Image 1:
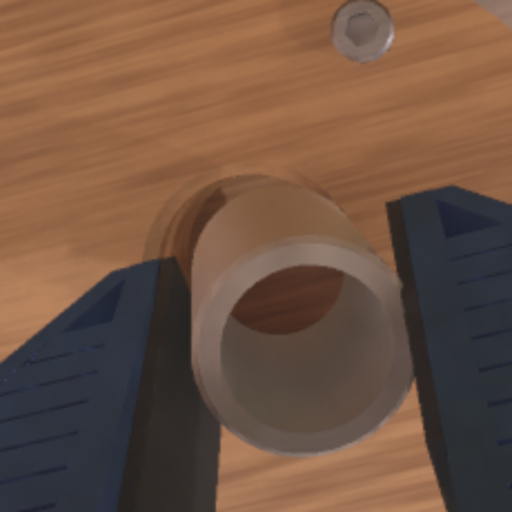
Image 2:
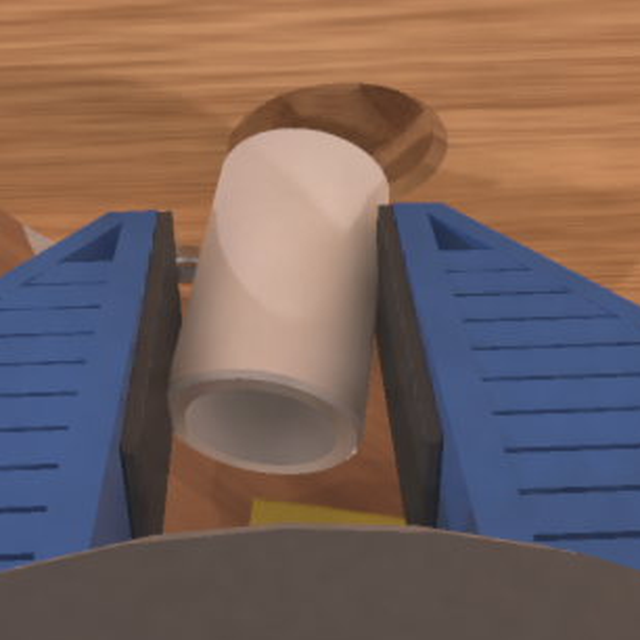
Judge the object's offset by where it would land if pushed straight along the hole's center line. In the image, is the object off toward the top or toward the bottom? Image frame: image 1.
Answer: Top

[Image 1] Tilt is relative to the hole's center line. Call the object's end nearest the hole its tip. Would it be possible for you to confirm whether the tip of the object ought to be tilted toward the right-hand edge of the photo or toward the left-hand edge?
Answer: It ought to be tilted toward the right-hand edge.

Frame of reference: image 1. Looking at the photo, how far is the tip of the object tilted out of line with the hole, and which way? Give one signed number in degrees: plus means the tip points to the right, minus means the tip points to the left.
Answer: -12°

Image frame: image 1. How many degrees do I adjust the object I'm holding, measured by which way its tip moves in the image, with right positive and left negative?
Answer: 12°

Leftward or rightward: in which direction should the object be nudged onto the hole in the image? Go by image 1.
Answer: Leftward

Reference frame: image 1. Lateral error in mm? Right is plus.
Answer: 3.3 mm

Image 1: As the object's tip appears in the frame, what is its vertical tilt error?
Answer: Tip tilted up

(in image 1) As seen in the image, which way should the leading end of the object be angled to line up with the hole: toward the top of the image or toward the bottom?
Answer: bottom
